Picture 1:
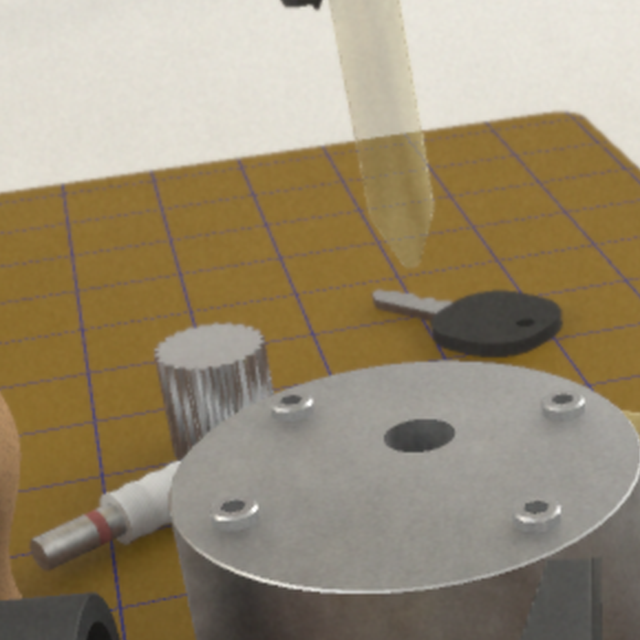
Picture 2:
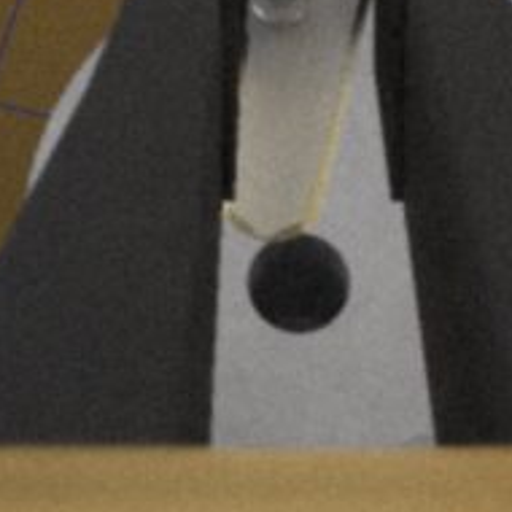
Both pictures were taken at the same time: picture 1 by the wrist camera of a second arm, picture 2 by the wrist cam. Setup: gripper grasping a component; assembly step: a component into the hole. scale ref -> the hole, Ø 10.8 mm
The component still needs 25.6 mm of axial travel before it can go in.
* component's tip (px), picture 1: [411, 264]
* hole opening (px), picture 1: [419, 435]
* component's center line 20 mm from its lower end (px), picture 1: [388, 133]
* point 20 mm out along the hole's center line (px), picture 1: [405, 313]
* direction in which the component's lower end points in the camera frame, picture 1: [0.10, 0.84, 0.54]
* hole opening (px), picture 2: [298, 282]
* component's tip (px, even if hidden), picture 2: [265, 225]
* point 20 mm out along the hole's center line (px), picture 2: [300, 212]
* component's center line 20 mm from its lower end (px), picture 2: [280, 138]
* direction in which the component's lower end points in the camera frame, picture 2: [-0.07, 0.54, 0.84]
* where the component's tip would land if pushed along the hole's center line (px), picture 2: [266, 314]
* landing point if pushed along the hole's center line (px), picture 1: [429, 420]

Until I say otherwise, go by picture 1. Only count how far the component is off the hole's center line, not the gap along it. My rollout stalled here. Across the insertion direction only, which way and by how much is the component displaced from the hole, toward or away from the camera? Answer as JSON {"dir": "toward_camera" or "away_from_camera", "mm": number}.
{"dir": "away_from_camera", "mm": 4}

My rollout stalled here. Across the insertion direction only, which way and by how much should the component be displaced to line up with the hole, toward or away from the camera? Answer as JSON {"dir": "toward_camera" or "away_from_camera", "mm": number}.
{"dir": "toward_camera", "mm": 4}

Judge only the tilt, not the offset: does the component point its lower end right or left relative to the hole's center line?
right

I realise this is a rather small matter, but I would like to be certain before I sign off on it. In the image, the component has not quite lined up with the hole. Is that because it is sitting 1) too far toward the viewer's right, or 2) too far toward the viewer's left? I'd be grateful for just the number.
1

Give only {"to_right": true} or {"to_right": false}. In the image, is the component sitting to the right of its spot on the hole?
{"to_right": true}

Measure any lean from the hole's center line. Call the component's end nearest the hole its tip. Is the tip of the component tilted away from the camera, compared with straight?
Yes

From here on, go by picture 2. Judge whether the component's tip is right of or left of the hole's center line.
left

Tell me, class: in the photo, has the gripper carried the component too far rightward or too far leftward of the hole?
It has carried it too far leftward.
